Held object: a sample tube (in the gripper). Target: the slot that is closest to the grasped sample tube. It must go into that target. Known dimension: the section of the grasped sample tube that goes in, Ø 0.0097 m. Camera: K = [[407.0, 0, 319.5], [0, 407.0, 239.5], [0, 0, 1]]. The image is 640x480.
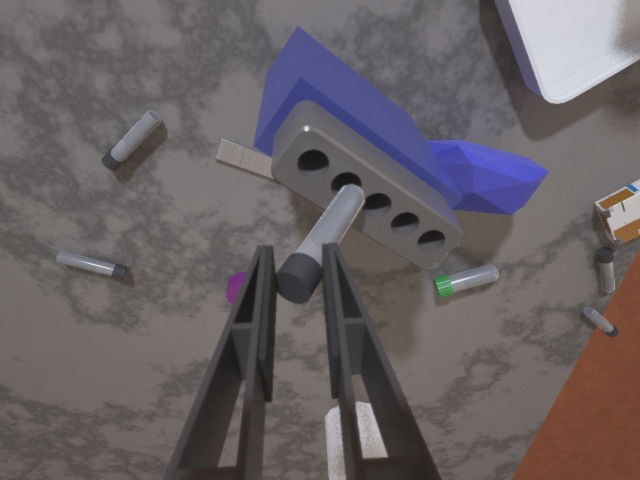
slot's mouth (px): x=346, y=186
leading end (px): x=353, y=195
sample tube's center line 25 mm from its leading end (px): x=326, y=235
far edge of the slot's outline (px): x=349, y=198
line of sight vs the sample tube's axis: 37.7°
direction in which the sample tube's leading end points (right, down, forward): [0.40, -0.59, 0.70]
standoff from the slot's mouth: 4.3 mm
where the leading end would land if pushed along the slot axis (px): x=351, y=189
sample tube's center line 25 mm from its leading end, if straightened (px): x=362, y=235
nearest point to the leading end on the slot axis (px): x=347, y=191
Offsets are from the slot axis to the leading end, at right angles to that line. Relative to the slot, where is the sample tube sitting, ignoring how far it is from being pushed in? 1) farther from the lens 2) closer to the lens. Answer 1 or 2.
1
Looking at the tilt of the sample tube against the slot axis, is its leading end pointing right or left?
right
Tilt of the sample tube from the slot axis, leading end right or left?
right
